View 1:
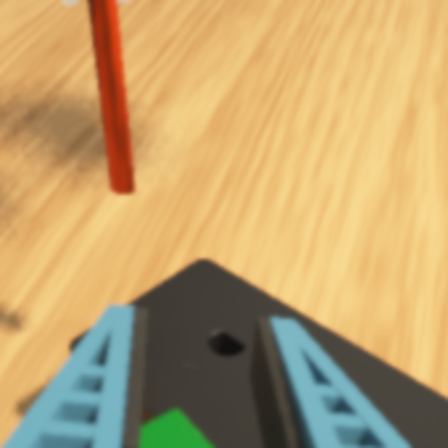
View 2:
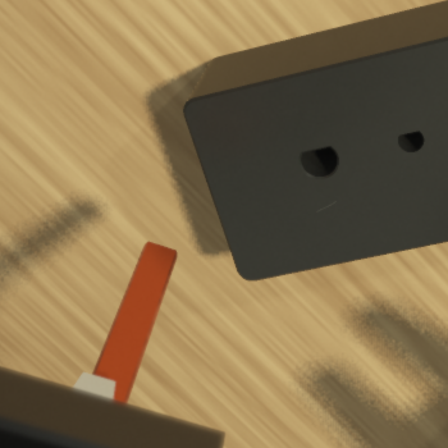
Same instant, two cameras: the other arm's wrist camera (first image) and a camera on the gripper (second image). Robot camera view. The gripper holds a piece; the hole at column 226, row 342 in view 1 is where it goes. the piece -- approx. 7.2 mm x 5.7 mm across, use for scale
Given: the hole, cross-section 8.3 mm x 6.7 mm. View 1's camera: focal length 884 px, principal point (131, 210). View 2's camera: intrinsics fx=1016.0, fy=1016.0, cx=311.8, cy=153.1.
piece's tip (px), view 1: (125, 186)
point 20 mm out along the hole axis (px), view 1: (229, 274)
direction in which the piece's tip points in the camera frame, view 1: [0.08, 0.79, 0.61]
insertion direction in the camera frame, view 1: [0.03, 0.82, 0.57]
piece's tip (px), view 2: (160, 252)
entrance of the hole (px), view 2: (319, 160)
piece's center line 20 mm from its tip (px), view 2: (138, 310)
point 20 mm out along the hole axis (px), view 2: (311, 199)
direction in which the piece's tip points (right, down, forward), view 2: [0.07, -0.45, 0.89]
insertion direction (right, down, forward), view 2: [0.08, -0.39, 0.92]
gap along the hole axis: 28.6 mm
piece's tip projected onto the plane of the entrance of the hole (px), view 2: (187, 193)
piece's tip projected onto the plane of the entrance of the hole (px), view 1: (129, 282)

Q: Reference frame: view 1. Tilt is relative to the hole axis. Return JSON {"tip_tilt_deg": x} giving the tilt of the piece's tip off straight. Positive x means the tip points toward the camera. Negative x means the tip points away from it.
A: {"tip_tilt_deg": -3}

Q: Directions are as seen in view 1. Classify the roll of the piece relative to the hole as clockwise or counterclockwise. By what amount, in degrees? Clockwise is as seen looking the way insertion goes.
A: 35° clockwise

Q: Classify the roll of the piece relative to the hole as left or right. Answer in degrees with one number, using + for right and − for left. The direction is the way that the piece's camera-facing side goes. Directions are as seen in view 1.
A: -35

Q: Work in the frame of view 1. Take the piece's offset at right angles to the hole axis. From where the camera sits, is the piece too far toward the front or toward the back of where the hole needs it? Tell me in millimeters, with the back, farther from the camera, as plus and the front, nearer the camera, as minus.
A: +21.5 mm

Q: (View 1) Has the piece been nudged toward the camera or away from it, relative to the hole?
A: Away from it

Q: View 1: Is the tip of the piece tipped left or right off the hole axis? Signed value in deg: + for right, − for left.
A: 3

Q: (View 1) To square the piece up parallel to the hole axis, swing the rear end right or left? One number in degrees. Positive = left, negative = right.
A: -3

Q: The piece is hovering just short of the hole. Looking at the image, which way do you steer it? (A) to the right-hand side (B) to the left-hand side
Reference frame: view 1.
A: A
